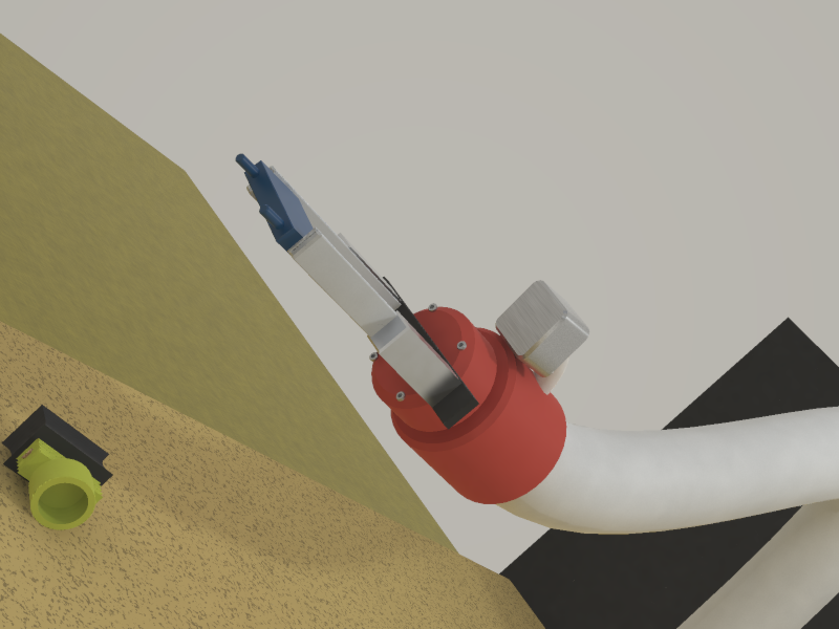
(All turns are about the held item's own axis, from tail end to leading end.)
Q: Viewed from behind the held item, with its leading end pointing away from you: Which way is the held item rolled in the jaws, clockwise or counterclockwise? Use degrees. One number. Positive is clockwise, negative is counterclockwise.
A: -7

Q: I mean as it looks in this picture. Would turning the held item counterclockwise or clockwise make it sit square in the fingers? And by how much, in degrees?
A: counterclockwise, 7°
